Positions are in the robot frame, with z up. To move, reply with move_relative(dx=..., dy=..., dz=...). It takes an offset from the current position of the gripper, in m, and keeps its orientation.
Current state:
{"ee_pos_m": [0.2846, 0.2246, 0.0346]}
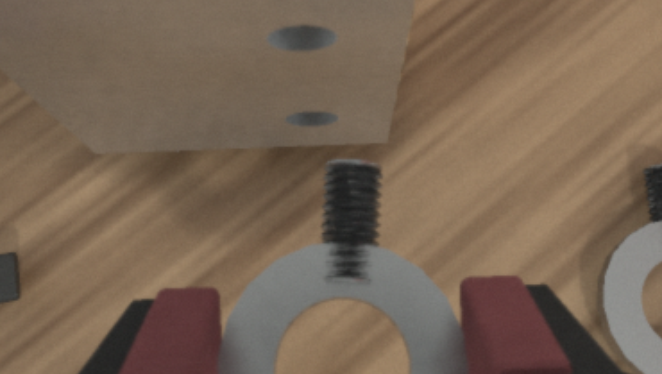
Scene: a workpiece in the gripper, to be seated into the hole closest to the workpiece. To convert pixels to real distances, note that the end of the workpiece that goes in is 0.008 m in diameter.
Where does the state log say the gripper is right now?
[0.2846, 0.2246, 0.0346]
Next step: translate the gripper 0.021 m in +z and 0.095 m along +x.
move_relative(dx=0.0950, dy=0.0000, dz=0.0210)
